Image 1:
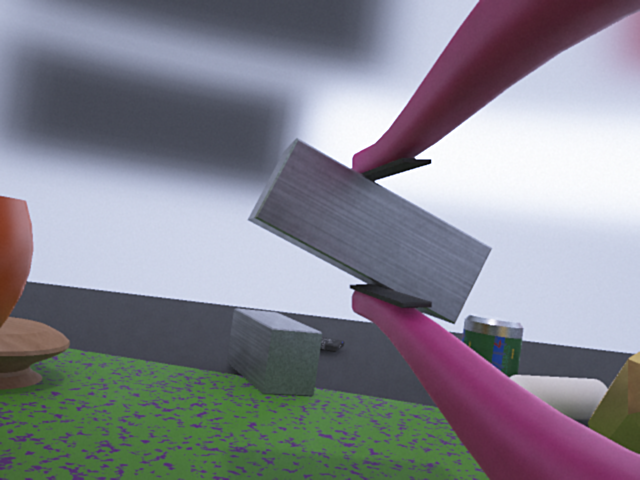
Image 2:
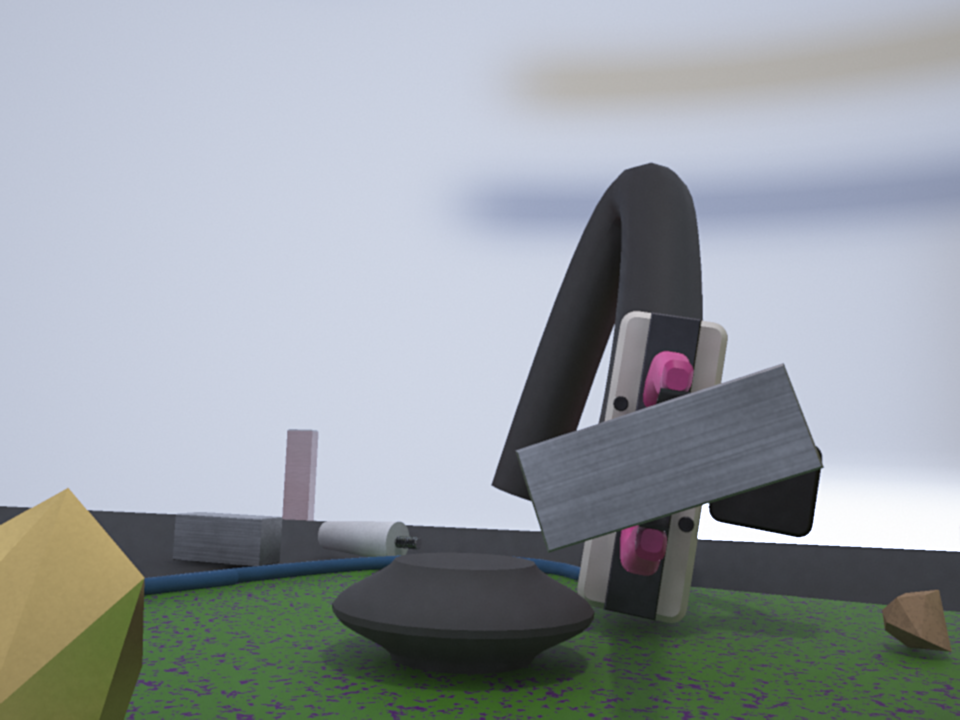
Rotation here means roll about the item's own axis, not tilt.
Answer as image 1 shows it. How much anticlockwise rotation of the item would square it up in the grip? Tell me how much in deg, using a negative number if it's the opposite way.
+28
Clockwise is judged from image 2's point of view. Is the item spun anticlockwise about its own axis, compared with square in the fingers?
Yes
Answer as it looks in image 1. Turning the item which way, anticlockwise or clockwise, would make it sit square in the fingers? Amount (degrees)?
Anticlockwise, 28°
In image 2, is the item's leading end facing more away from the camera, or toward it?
Toward
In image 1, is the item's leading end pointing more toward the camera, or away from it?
Away
